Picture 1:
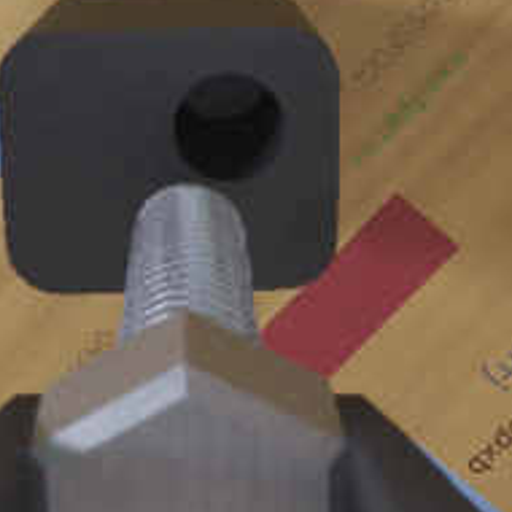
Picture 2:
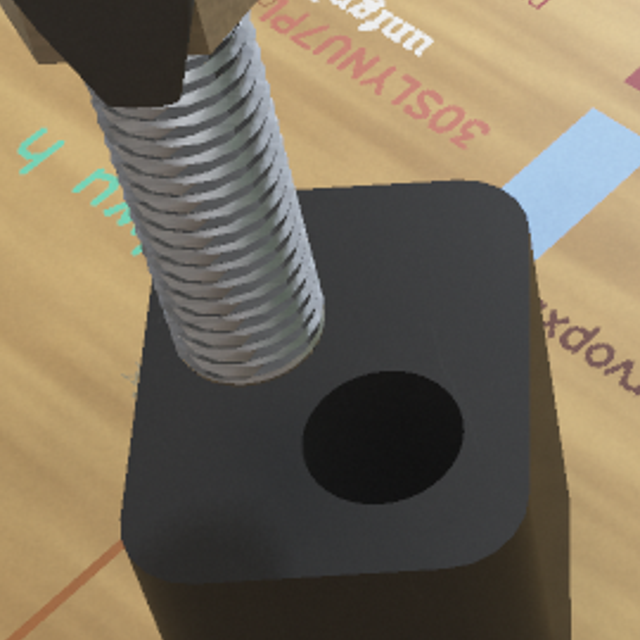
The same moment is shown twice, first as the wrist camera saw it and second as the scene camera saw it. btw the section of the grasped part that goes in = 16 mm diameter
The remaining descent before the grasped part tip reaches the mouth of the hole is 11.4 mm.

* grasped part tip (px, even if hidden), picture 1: x=188, y=233
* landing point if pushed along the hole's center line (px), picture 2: x=271, y=393
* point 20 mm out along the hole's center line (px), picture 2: x=354, y=319
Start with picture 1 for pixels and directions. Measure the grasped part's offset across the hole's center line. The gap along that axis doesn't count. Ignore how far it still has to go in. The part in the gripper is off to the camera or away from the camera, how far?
Away from the camera, 12.0 mm.
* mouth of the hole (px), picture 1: x=229, y=128
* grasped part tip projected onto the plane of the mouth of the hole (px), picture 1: x=188, y=205
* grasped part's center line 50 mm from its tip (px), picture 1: x=189, y=437
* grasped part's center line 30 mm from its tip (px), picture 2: x=193, y=132
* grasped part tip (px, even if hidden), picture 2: x=251, y=328
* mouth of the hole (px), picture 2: x=382, y=436
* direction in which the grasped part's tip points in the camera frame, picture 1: [0.00, -0.22, 0.98]
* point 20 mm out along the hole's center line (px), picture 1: x=235, y=169
